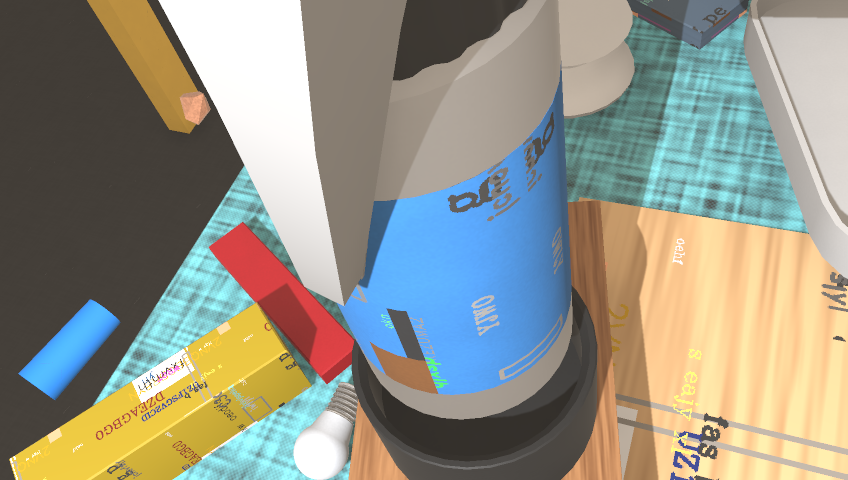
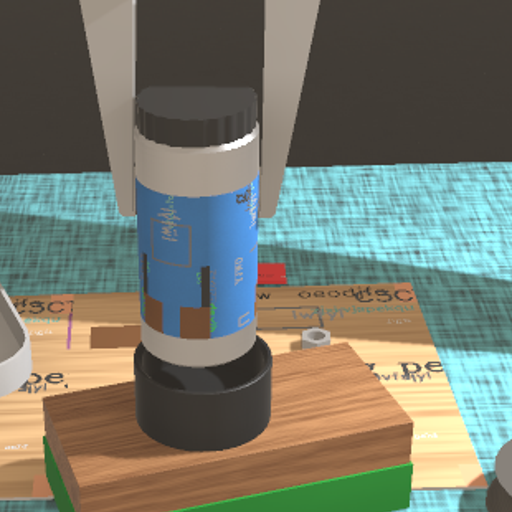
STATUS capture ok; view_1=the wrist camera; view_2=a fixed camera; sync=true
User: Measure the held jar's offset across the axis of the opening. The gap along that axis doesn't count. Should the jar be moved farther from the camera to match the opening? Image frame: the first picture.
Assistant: No
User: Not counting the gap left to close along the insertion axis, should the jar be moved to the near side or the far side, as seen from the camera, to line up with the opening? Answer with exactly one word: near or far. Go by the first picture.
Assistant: near
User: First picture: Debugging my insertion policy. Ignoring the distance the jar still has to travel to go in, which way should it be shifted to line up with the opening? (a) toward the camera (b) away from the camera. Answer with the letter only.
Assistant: a
